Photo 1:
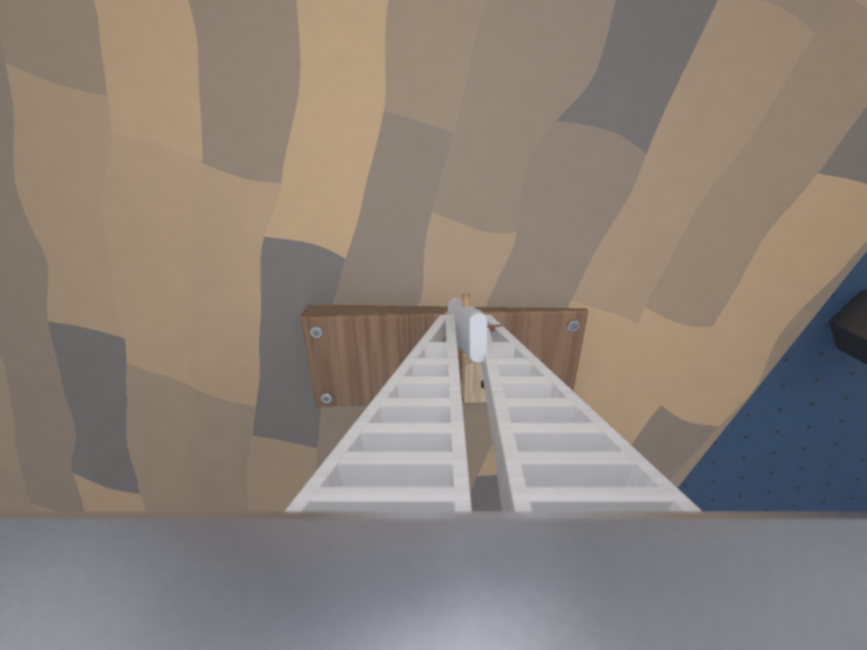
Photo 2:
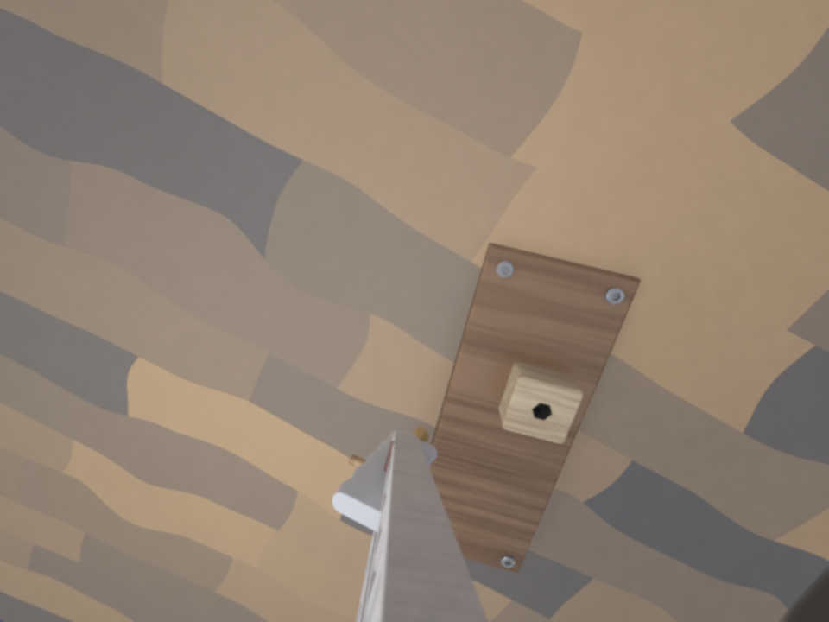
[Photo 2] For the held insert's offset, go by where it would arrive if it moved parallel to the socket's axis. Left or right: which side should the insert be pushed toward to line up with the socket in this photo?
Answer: right

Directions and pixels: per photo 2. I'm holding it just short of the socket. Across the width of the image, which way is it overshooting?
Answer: To the left.

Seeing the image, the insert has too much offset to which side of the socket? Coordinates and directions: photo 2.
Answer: The left

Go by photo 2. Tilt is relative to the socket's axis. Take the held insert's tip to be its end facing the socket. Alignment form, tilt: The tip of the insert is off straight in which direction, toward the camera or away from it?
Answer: The tip is off straight by 11° away from the camera.

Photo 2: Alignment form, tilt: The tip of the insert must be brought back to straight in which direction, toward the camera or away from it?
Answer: The tip must be brought back 11° toward the camera.

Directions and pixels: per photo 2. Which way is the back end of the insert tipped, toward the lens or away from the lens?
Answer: Toward the lens

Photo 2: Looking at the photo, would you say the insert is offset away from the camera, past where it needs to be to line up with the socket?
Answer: Yes

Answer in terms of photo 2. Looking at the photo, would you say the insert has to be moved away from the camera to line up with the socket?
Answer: No

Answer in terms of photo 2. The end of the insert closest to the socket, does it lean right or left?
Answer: It leans right.

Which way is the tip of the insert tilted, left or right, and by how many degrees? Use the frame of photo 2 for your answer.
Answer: Right, 12 degrees
